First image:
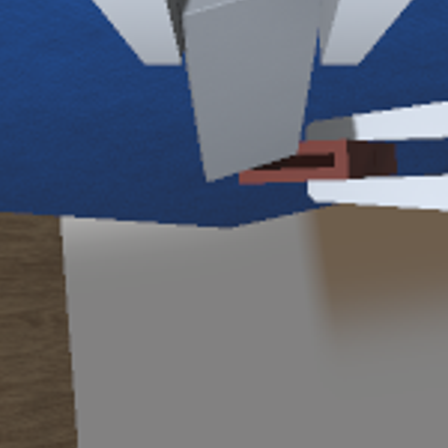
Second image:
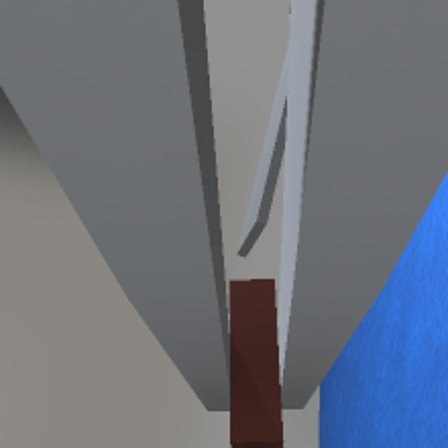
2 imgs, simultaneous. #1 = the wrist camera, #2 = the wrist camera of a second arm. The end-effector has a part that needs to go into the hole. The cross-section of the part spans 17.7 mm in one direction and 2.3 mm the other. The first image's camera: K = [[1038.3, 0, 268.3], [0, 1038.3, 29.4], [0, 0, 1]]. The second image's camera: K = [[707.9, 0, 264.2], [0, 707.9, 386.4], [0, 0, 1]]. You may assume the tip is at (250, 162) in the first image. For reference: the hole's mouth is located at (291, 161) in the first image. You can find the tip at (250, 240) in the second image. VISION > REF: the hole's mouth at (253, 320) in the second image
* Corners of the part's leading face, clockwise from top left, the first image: (203, 170), (293, 143), (296, 154), (207, 182)
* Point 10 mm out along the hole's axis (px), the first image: (279, 162)
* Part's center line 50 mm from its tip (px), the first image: (251, 77)
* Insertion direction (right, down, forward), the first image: [0.27, 0.12, 0.96]
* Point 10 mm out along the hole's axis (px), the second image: (251, 282)
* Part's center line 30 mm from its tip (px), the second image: (278, 126)
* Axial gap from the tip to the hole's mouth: 23.9 mm
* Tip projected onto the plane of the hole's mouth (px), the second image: (253, 326)
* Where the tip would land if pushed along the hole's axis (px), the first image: (282, 162)
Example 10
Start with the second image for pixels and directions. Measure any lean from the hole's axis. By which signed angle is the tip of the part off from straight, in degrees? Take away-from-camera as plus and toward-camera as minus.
+17.1°
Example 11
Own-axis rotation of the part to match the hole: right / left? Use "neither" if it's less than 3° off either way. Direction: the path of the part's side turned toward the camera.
Left
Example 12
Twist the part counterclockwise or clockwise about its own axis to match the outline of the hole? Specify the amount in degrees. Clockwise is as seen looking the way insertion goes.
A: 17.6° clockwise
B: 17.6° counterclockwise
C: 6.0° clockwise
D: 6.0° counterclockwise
A
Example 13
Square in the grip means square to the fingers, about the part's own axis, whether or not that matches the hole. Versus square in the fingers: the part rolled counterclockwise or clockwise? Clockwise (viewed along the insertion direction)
Counterclockwise
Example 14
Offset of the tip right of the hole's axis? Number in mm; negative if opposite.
0.0
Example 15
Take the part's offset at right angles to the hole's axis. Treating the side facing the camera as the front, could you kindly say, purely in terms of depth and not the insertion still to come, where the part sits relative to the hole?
Behind it
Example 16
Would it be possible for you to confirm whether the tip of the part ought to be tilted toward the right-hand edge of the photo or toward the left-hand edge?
It ought to be tilted toward the right-hand edge.
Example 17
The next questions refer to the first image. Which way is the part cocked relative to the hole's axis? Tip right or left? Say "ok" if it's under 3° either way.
Left
